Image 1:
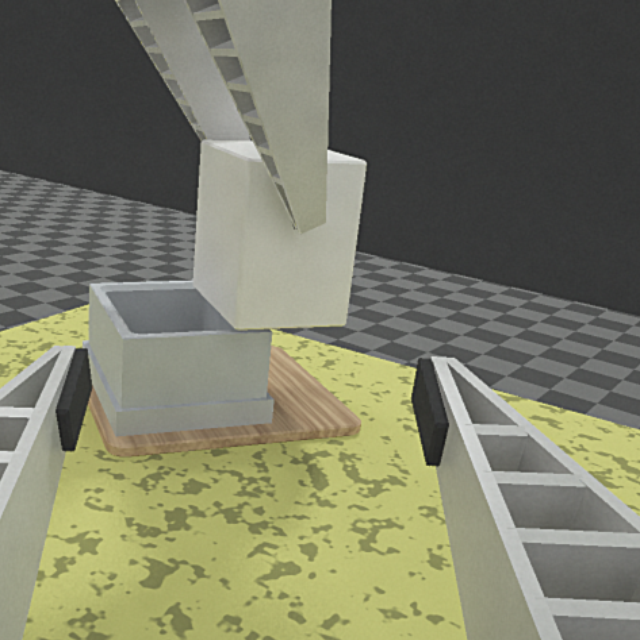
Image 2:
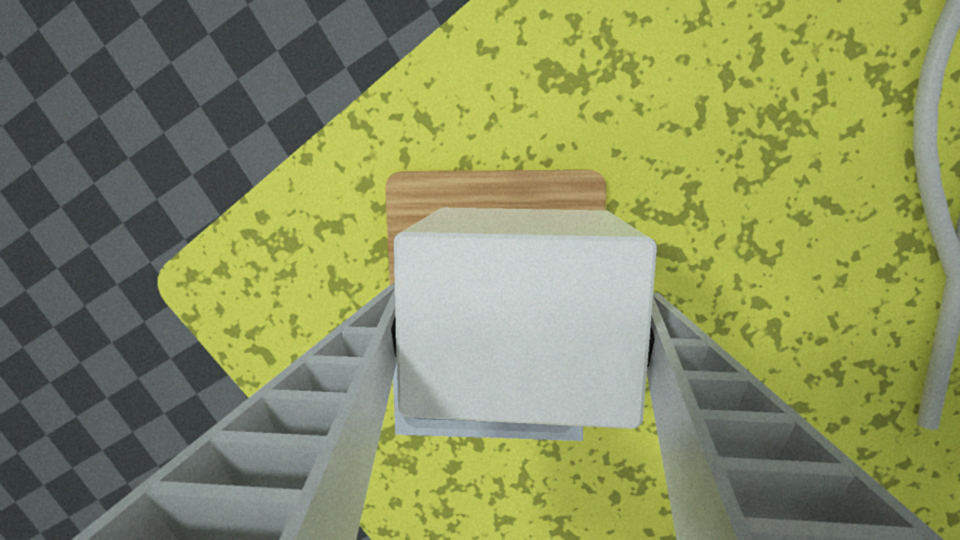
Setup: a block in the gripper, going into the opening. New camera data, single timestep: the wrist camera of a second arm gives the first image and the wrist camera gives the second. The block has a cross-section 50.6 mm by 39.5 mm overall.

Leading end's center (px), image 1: [264, 304]
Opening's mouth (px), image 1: [174, 305]
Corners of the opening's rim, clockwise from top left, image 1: [104, 286], [205, 283], [253, 326], [135, 332]
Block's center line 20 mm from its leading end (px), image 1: [269, 249]
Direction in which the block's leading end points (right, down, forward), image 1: [-0.06, 0.94, 0.32]
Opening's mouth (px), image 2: [487, 366]
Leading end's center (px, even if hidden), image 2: [521, 275]
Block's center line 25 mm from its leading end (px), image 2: [521, 296]
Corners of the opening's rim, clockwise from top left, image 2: [404, 303], [571, 305], [567, 427], [409, 421]
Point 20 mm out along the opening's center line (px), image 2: [482, 393]
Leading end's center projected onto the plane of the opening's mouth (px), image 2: [521, 273]
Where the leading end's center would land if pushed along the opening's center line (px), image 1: [264, 311]
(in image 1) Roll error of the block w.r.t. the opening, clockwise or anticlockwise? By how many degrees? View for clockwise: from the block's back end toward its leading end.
1° clockwise
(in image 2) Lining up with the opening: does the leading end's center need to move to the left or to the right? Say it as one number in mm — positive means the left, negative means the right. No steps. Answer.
7.0
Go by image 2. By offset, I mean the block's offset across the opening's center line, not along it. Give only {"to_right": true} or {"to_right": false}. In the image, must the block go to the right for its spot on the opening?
{"to_right": false}
